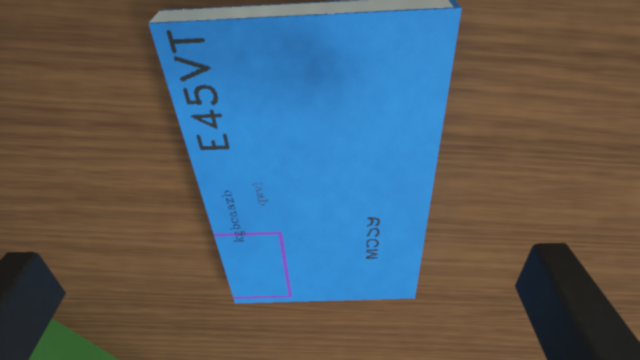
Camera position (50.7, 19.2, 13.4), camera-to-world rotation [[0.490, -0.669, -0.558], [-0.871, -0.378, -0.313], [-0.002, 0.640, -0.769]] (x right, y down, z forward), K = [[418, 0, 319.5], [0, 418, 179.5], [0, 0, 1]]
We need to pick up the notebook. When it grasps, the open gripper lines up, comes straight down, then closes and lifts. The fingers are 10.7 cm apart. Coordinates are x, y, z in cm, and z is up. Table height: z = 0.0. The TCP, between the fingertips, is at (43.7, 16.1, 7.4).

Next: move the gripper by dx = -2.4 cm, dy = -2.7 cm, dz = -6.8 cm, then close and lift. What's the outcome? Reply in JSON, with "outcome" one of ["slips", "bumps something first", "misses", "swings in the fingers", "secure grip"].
{"outcome": "secure grip"}

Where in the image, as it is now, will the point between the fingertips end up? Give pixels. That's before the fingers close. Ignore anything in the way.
(328, 189)

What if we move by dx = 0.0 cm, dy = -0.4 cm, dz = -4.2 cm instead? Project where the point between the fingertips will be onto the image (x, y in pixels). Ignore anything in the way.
(305, 164)

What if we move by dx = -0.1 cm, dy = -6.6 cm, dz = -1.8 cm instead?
(478, 292)

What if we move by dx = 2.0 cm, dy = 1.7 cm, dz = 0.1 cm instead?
(251, 186)

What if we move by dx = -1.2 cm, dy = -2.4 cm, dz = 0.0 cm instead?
(347, 325)

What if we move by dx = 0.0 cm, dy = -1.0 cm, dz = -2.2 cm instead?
(324, 218)

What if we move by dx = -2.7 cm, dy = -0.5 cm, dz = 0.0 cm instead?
(257, 331)
